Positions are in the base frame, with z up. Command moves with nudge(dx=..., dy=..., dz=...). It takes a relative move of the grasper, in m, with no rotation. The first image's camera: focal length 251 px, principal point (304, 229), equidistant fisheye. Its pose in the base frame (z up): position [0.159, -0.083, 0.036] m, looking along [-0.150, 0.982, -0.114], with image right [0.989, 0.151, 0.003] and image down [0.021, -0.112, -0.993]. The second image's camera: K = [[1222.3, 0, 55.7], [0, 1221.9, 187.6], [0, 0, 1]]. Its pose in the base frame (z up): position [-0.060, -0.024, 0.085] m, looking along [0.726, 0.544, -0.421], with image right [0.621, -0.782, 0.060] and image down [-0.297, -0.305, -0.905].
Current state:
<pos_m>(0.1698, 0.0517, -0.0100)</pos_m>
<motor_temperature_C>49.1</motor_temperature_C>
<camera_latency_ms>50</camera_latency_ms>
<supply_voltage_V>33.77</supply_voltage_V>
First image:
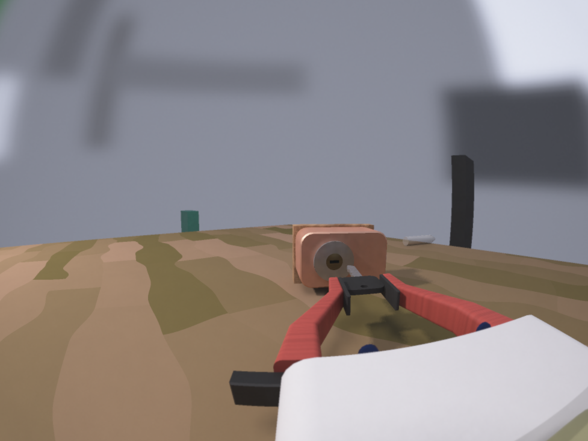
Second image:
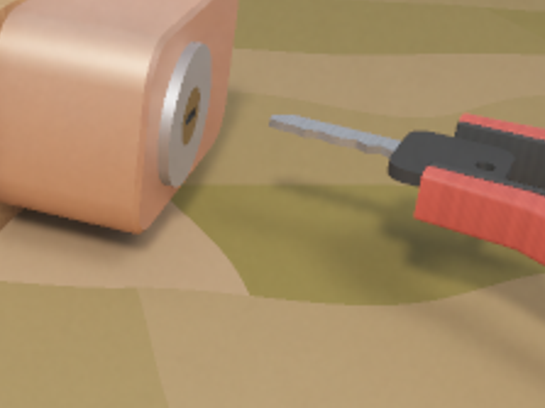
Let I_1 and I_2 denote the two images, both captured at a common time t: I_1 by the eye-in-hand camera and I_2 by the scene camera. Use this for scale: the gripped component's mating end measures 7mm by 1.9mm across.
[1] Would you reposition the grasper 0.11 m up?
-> nudge(dx=0.0000, dy=0.0000, dz=0.1100)
